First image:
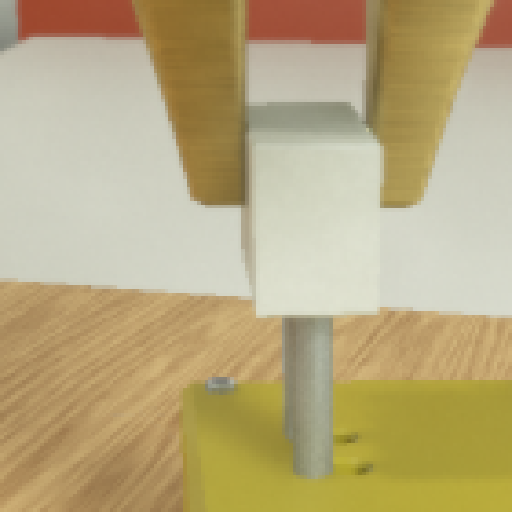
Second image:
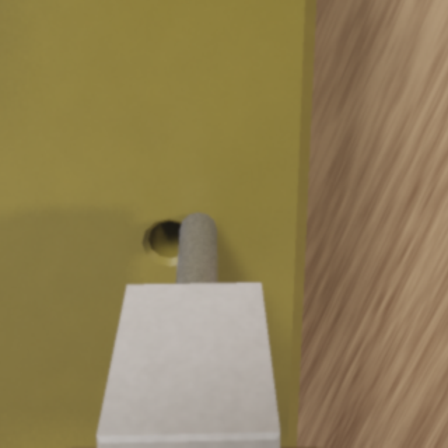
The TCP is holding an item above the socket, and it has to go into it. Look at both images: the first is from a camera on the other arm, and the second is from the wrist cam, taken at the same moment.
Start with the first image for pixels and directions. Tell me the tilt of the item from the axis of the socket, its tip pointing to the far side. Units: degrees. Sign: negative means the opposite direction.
3.3

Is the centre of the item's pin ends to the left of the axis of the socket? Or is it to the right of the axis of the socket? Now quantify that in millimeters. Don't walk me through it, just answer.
3.6 mm left

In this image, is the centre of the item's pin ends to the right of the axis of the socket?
no

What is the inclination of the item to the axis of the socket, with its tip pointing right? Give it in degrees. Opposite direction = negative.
1.0

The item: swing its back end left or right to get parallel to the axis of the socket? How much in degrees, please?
1.0° right

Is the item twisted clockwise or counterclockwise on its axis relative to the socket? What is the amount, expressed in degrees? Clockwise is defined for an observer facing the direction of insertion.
0.0°

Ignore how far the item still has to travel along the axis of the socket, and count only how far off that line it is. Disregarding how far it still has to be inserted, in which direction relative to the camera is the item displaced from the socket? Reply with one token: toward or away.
toward

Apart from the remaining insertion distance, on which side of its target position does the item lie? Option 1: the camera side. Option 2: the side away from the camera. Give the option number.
1

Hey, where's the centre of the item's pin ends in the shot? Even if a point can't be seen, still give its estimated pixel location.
[307, 452]

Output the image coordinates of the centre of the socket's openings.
[336, 450]

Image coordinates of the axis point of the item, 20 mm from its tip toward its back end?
[306, 284]

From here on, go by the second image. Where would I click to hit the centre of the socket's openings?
[170, 281]

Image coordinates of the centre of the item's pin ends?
[198, 269]

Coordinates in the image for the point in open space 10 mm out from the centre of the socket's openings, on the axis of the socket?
[164, 337]

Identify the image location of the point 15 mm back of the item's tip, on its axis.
[196, 352]

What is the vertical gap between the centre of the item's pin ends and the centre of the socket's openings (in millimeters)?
0.6

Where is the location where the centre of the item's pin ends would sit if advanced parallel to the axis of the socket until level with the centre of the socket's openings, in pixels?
[199, 266]

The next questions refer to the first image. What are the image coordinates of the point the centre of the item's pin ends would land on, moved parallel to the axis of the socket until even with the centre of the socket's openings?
[307, 457]

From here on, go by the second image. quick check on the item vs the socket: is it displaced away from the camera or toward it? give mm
toward the camera, 2.7 mm

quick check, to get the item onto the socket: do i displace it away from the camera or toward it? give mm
away from the camera, 2.7 mm

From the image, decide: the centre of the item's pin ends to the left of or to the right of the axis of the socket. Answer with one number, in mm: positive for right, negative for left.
3.6

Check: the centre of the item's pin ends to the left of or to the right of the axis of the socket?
right
